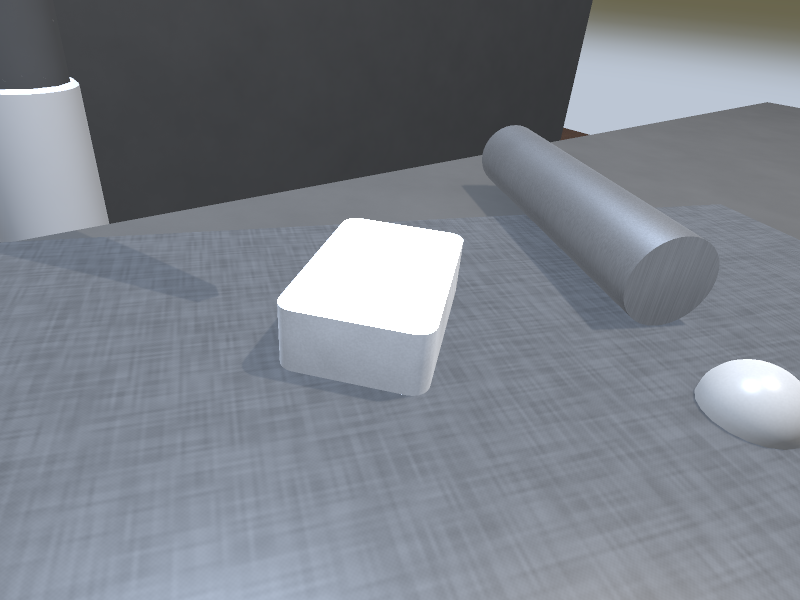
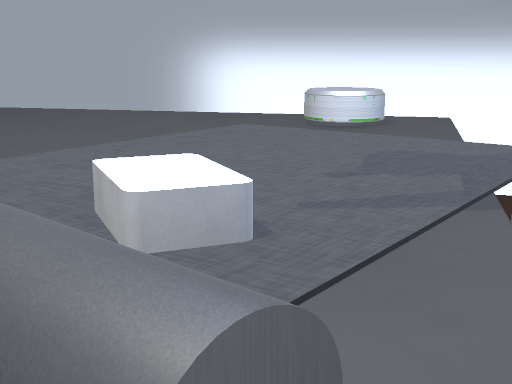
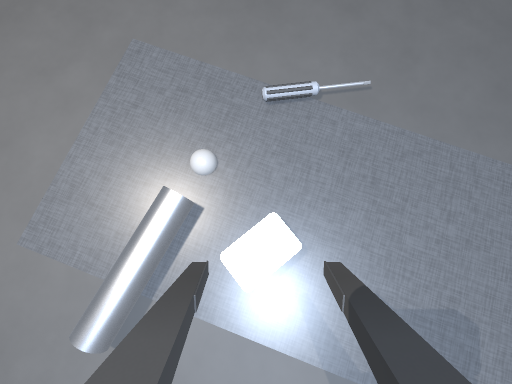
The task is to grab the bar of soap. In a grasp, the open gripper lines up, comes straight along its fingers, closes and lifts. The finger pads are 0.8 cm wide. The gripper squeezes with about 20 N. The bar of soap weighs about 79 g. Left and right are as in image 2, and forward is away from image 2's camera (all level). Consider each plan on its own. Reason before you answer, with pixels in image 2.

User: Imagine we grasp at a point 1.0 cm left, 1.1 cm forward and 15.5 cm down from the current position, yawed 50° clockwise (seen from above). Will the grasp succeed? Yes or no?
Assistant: Open fingertips: (92, 180) and (221, 170)
Their height above the table: 2.0 cm
Way in: clear.
The fingers overlap it by 0.6 cm from their tips.
Width at the pads: 5.1 cm
Once gripped, the pads press on it head-on.
Weight: about 79 g
Center of mass: (166, 196)
The pads can hold that.
Answer: Yes

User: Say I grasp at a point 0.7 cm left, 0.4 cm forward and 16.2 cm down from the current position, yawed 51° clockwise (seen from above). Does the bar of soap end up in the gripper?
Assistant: Open fingertips: (96, 200) and (228, 188)
Their height above the table: 1.3 cm
Way in: clear.
The fingers overlap it by 1.4 cm from their tips.
Width at the pads: 5.1 cm
Once gripped, the pads press on it head-on.
Weight: about 79 g
Center of mass: (166, 196)
The pads can hold that.
Answer: Yes.
